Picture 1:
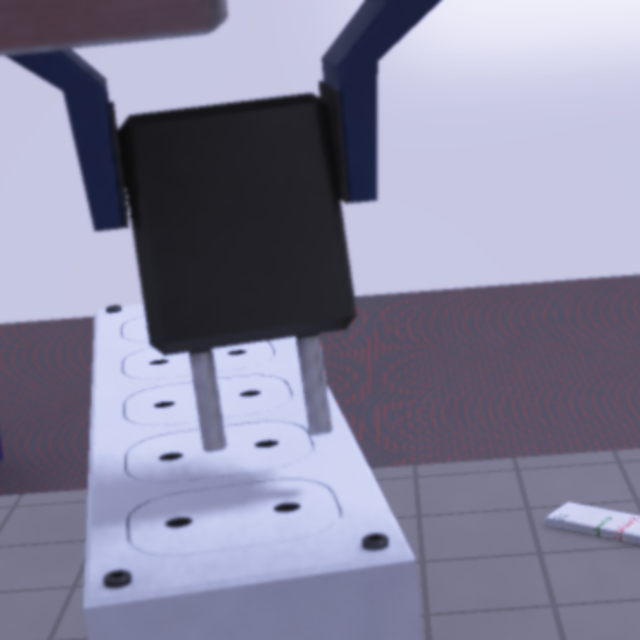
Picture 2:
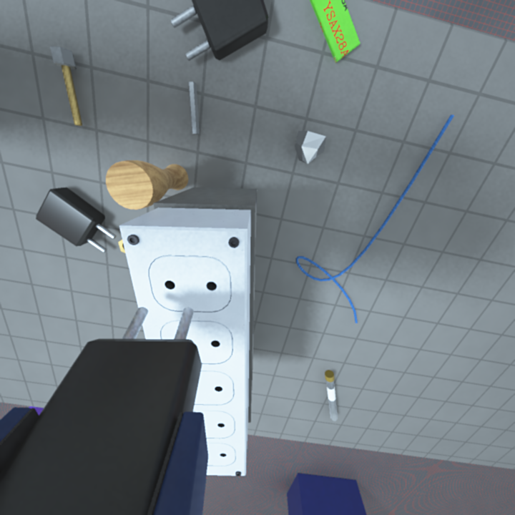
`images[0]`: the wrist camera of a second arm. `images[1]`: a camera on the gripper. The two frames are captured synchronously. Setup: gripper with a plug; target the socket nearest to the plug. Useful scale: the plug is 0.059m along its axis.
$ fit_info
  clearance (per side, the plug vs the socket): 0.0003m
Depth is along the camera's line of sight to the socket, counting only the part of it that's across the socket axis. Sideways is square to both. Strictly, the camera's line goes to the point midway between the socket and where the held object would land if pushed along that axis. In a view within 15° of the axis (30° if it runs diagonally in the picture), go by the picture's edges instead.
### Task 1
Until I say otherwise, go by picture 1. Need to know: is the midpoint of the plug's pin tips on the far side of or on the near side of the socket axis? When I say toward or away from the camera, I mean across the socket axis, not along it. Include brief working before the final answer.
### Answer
Picture 1: tip at [268, 442], socket at [233, 515]
Picture 2: tip at [166, 309], socket at [190, 285]
Let g be the gap along the axis, d the offset away from picture 1's camera, and s the offset to the right in picture 1
s ≈ 7.6 mm
In picture 1 it looks 12.0 mm out along the axis: 0.93 g + 0.37 d - 0.01 s = 12.0
In picture 2 it looks 13.3 mm out along the axis: 0.58 g + 0.73 d + 0.36 s = 13.3
Solving: g = 10.6 mm, d = 6.1 mm
Final answer: far side
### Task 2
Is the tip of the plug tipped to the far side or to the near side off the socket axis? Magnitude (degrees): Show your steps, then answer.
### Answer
If it were straight, the plug would be seen about 71° from end-on
It's seen about 85° from end-on
Its tail end leans 85 - 71 = 14° to the far side, so its tip points to the near side
Final answer: near side, 14°
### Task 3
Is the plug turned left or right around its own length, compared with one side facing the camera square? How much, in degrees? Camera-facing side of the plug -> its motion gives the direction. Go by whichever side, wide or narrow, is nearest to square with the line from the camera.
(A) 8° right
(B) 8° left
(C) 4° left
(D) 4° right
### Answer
D
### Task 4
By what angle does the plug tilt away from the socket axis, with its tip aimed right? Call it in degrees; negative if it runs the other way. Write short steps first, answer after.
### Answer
Tip at [268, 442]
50 mm back along its center line: [227, 162]
If it were straight, that would be at [239, 162]
The difference has a component of 10.5 px left
At about 5.84 px/mm, that's 10.5 / 5.84 = 1.8 mm
Its tail end leans asin(1.8 / 50) = 2° that way, so its tip points right
Final answer: +2
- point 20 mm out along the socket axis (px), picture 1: [220, 406]
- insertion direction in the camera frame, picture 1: [0.08, 0.96, 0.28]
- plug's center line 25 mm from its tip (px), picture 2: [142, 369]
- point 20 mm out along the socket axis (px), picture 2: [175, 313]
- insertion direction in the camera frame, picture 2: [0.01, -0.40, 0.92]
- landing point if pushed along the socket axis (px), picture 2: [175, 295]
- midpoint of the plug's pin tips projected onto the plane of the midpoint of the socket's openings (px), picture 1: [274, 497]
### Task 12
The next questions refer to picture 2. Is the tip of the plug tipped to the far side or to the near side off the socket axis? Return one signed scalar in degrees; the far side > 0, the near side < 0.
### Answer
-11
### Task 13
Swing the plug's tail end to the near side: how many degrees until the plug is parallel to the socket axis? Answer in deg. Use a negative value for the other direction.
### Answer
+11
